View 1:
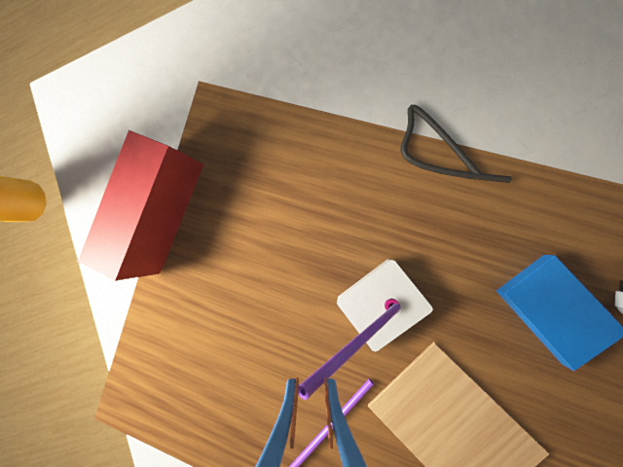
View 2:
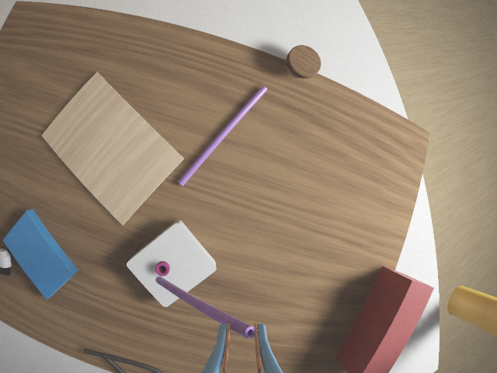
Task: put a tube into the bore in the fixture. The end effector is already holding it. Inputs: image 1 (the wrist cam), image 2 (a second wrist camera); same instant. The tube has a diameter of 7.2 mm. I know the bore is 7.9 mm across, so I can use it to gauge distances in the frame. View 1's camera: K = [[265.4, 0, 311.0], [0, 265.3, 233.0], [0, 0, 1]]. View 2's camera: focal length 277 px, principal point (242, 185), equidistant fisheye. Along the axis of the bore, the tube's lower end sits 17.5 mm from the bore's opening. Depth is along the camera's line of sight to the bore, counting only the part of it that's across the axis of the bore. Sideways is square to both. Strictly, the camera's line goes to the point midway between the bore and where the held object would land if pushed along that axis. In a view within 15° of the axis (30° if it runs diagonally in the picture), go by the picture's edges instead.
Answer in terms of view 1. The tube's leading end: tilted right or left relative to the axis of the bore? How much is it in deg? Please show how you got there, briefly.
Leading end at (396, 307)
50 mm back along its center line: (374, 327)
If it were straight, that would be at (409, 323)
The difference has a component of 32.9 px left
At about 1.39 px/mm, that's 32.9 / 1.39 = 23.7 mm
Its back end leans asin(23.7 / 50) = 28° that way, so its leading end points right
So: right, 28°
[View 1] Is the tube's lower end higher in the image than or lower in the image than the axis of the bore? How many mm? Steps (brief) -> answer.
Leading end at (396, 307), bore at (392, 307)
Gap along the axis ≈ 17.5 mm
Pushed straight in, it lands at (393, 302)
Its miss has a component of 4.3 px up in the image
Scale that way ≈ 1.03 px/mm
Offset = 4.3 / 1.03 = 4.2 mm
So: higher, 4.2 mm
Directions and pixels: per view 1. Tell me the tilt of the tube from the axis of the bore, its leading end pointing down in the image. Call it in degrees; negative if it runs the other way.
-6
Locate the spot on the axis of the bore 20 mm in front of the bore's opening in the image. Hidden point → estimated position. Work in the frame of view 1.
(396, 312)
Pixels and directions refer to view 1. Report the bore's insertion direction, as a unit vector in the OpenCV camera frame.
[0.14, 0.03, 0.99]
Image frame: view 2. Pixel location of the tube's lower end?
(159, 279)
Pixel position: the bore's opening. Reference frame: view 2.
(162, 269)
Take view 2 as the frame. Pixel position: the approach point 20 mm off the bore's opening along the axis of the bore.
(159, 276)
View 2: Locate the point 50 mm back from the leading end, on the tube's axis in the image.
(180, 293)
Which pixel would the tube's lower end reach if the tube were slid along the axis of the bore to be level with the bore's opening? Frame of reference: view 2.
(161, 273)
